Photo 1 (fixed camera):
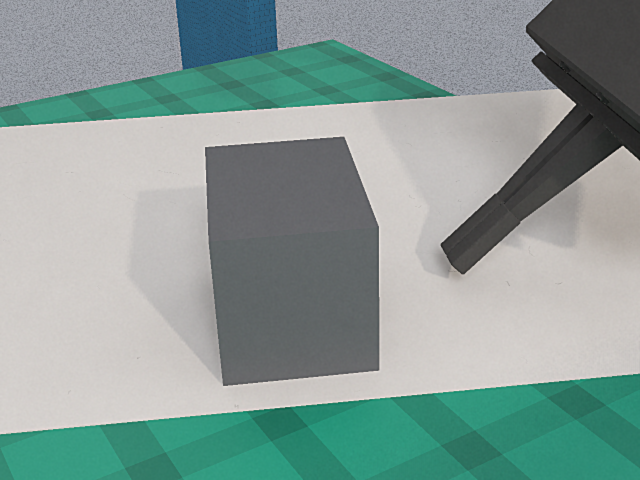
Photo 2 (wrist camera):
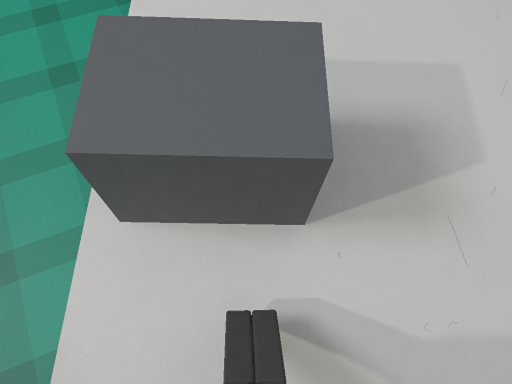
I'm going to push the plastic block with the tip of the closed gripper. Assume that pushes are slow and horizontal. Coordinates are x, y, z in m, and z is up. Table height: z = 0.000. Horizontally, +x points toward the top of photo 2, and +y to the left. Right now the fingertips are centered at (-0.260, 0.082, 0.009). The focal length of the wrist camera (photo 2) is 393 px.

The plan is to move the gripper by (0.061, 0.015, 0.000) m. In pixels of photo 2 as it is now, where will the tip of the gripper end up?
(214, 161)

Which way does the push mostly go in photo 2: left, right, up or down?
up

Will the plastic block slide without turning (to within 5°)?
Yes.
